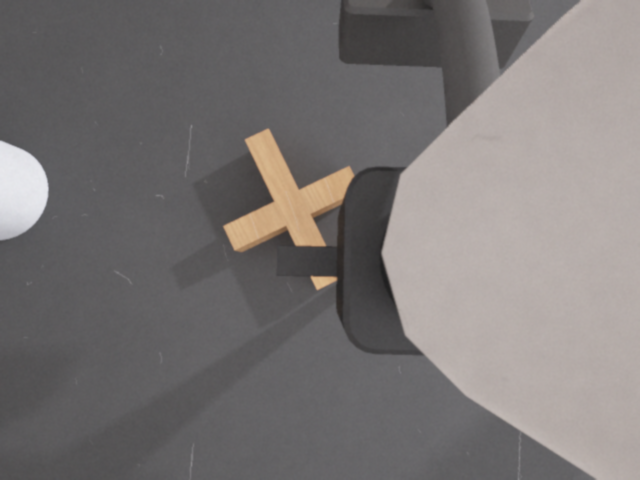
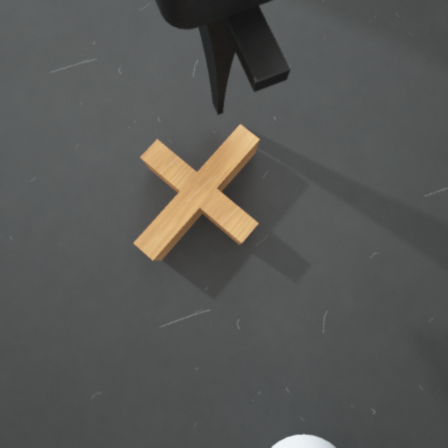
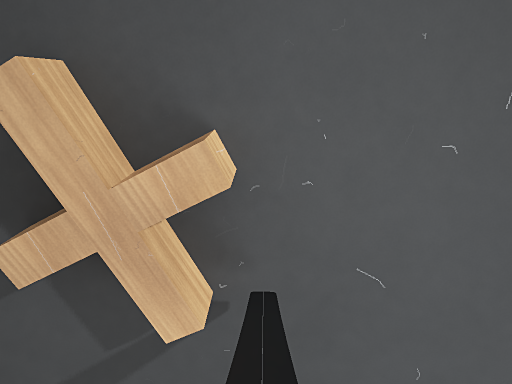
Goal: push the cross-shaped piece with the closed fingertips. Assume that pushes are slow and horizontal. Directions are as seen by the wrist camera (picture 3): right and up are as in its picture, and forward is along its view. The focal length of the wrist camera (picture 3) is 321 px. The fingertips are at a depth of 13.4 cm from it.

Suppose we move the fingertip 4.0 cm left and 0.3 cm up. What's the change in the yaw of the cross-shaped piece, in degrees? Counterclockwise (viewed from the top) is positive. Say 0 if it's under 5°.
-15
